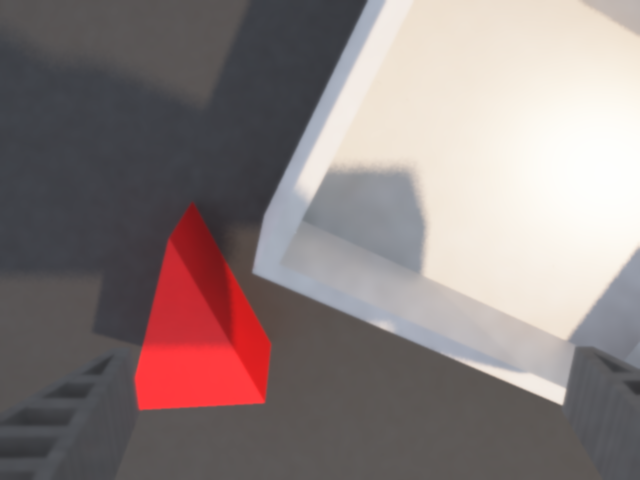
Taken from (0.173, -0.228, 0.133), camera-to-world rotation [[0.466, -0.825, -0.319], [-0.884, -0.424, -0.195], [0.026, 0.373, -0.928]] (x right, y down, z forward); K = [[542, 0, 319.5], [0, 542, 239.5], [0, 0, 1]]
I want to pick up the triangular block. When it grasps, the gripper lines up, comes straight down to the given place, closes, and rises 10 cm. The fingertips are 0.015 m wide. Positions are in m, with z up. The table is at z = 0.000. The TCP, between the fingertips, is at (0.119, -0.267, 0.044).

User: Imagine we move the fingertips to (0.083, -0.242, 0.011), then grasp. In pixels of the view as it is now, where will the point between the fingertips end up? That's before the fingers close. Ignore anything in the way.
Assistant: (198, 371)

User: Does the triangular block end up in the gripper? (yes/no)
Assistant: yes
